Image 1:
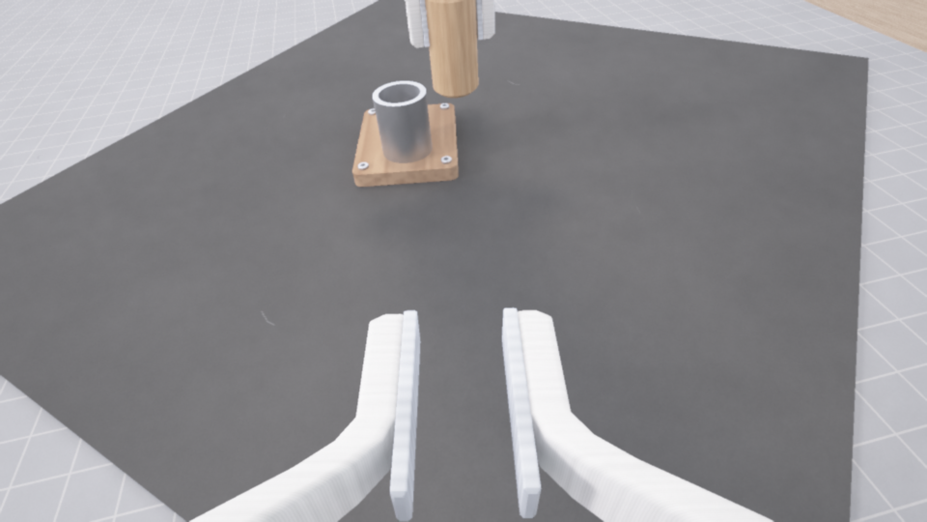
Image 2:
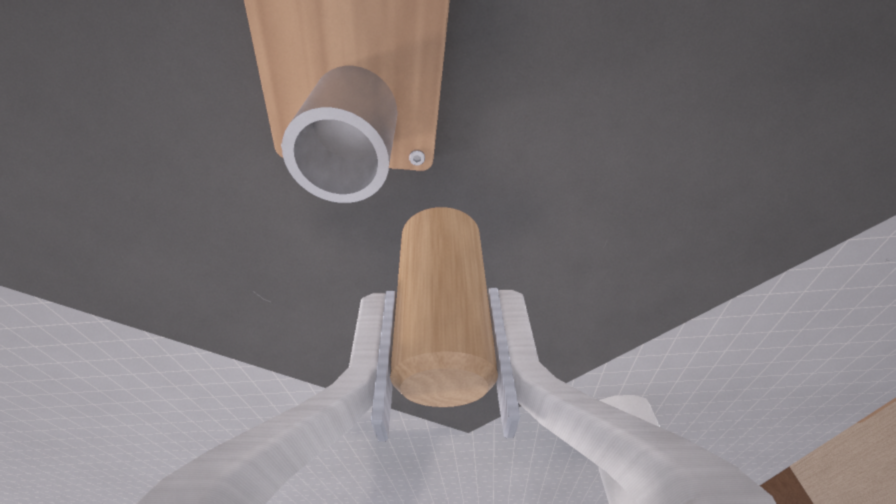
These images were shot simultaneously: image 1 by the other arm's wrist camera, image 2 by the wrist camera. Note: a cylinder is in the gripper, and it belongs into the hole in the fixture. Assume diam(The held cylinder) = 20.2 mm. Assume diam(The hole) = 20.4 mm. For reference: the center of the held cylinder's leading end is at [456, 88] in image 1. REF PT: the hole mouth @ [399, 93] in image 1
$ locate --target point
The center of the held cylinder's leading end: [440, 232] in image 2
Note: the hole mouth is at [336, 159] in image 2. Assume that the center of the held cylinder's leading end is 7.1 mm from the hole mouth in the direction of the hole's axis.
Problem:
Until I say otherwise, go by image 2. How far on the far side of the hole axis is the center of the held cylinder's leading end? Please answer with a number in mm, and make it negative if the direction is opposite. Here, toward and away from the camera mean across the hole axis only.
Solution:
12
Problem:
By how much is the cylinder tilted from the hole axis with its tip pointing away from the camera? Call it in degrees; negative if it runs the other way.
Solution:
-3
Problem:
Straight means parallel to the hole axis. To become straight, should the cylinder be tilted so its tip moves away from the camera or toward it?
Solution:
It should be tilted so its tip moves away from the camera.
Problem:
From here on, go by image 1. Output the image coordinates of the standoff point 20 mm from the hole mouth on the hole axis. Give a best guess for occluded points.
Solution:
[392, 51]
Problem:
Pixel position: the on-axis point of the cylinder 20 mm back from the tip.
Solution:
[452, 44]
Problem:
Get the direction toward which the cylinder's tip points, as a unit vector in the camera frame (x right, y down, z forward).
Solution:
[0.06, 0.69, 0.72]
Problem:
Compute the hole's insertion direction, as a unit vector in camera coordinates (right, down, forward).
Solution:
[0.07, 0.73, 0.68]
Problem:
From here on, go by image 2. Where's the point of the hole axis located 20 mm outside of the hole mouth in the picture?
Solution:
[318, 207]
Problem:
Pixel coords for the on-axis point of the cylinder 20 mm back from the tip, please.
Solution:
[442, 292]
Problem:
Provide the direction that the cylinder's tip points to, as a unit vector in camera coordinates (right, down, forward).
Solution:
[-0.01, -0.71, 0.70]
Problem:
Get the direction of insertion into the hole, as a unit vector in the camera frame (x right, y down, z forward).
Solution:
[-0.01, -0.67, 0.74]
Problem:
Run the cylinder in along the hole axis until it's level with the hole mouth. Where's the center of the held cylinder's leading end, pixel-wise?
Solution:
[440, 216]
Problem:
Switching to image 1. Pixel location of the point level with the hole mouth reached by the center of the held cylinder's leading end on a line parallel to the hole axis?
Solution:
[457, 103]
